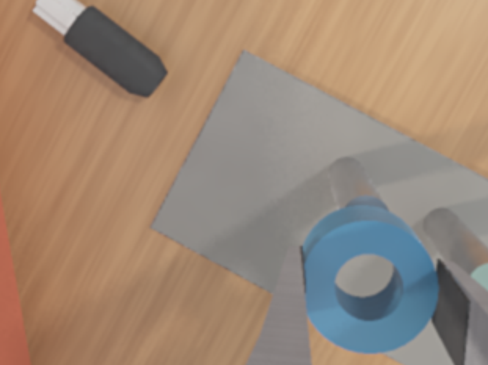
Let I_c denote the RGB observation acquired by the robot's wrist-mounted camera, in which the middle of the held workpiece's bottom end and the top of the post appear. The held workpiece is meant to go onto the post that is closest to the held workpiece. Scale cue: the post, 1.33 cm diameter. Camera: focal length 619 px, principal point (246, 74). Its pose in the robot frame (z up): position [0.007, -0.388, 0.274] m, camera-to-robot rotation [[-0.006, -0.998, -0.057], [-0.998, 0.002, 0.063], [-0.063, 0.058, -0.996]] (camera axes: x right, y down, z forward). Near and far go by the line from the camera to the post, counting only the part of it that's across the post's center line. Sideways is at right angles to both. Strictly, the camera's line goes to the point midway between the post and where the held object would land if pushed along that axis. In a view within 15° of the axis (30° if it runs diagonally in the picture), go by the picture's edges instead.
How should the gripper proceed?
Move the held workpiece 0.57 cm right and 1.12 cm towards the camera. Then push it straight on.
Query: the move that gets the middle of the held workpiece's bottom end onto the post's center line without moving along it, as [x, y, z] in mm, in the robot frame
[12.5, -1.3, 0.0]
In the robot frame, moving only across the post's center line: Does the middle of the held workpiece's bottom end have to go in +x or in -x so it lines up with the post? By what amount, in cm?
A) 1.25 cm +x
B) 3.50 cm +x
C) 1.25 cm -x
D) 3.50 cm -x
A
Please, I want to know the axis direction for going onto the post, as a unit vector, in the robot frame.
[0.00, 0.00, -1.00]
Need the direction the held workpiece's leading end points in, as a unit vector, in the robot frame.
[0.00, 0.00, -1.00]
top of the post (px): (366, 219)
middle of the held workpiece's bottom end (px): (361, 266)
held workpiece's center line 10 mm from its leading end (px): (366, 280)
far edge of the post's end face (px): (374, 241)
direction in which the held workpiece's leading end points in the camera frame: [0.06, -0.06, 1.00]
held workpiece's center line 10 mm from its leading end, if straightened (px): (366, 280)
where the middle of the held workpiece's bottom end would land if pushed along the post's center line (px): (360, 264)
